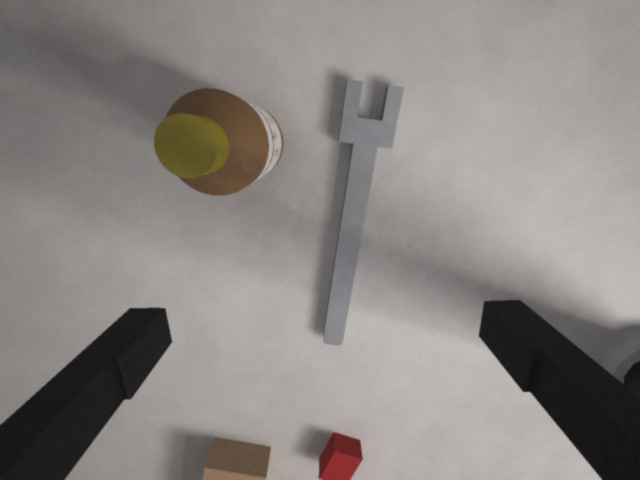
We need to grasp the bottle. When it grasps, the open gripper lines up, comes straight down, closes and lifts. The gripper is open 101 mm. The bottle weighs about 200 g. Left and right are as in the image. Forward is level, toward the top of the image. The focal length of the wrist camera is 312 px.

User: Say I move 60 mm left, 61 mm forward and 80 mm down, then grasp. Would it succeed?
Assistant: Yes
